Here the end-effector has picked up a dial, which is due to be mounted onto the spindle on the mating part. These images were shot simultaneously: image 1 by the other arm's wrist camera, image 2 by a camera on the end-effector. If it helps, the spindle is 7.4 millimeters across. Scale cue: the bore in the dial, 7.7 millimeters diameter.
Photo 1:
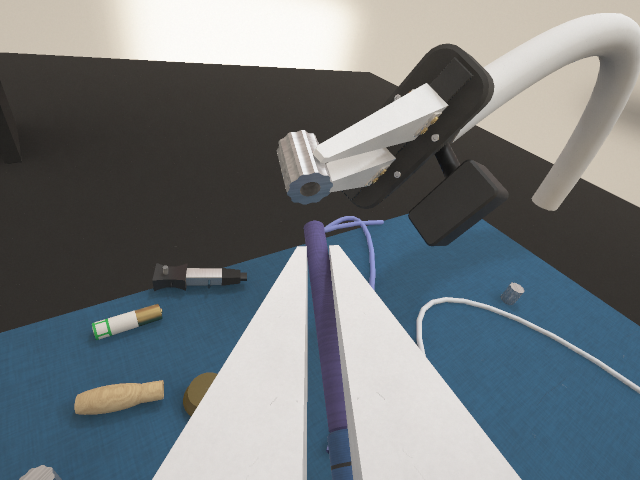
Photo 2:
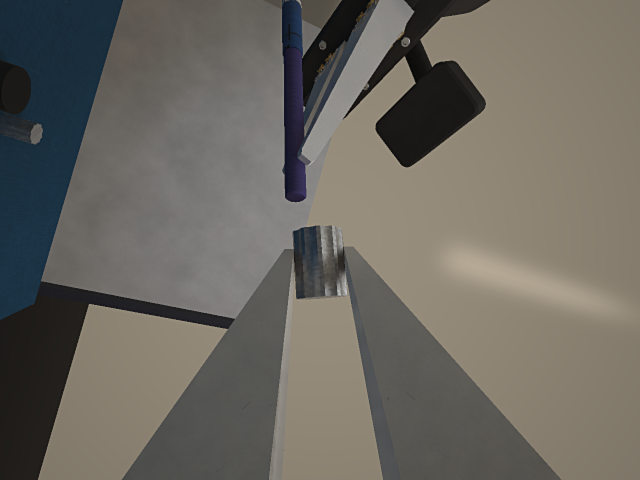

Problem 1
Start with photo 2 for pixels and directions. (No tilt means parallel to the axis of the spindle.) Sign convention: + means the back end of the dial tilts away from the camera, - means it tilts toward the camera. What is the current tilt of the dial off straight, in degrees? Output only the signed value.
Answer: +9
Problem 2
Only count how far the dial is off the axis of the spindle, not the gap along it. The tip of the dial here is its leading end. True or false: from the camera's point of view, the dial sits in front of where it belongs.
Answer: False
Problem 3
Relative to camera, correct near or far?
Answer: Near
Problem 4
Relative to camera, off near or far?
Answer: Far
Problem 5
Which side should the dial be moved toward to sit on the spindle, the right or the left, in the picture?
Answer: left
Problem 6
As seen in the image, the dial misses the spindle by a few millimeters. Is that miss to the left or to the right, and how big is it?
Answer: To the right, 7.0 mm
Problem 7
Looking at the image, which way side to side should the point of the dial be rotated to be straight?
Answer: Right
